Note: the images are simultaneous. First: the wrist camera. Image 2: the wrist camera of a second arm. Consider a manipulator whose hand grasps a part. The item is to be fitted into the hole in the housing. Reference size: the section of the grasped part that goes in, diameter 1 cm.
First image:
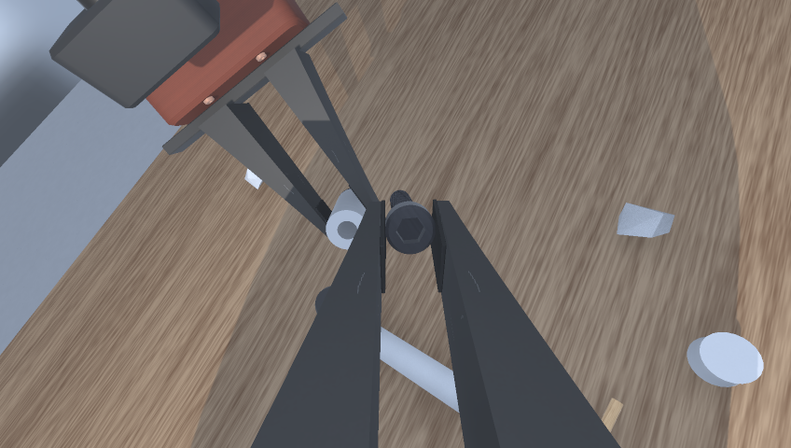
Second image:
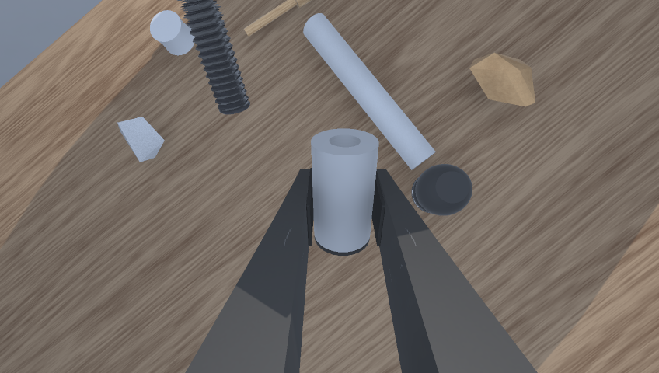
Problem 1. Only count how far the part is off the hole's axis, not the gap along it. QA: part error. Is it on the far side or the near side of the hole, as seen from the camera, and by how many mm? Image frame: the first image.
Near side, 24.8 mm
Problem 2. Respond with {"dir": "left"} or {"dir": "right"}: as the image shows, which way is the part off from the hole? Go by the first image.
{"dir": "right"}
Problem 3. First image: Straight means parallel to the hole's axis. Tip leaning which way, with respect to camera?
Away from the camera.
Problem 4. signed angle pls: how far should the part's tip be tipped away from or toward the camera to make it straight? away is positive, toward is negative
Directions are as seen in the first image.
-9.9°
